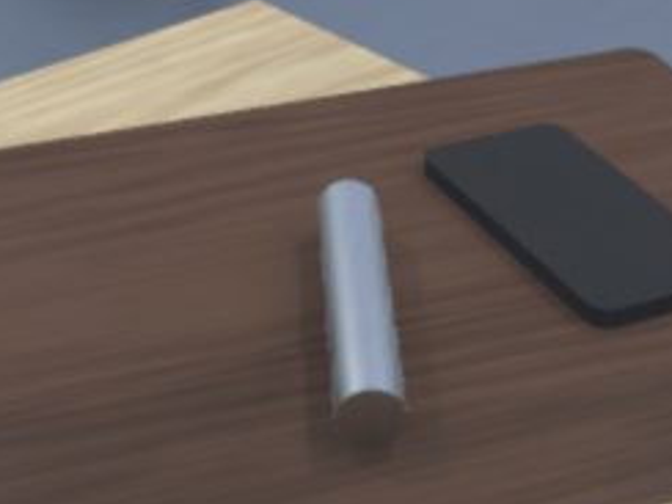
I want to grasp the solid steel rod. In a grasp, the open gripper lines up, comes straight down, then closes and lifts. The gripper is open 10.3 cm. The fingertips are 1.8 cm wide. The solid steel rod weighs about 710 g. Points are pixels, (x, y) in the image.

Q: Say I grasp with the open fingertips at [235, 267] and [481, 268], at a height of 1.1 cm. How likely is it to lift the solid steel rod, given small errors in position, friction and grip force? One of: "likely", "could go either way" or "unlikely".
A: could go either way
